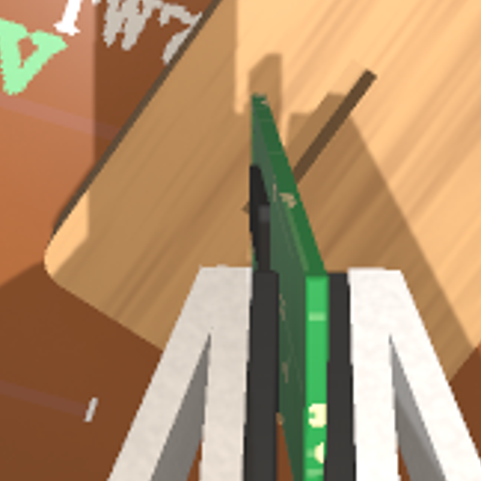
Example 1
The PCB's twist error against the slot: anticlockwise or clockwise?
The twist error is anticlockwise.
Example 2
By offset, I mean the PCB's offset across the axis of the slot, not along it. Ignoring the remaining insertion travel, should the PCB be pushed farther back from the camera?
No.
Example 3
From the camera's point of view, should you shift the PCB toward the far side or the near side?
The near side
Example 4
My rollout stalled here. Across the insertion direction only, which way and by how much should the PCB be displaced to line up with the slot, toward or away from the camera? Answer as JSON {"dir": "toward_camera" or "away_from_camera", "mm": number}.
{"dir": "toward_camera", "mm": 1}
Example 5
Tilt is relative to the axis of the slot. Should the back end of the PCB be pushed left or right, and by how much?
Left, 4°
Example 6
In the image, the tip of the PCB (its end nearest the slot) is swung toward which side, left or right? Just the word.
left
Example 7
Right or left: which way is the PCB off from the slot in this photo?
It's off to the left.
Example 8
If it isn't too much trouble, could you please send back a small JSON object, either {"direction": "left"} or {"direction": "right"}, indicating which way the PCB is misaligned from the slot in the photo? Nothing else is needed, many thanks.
{"direction": "left"}
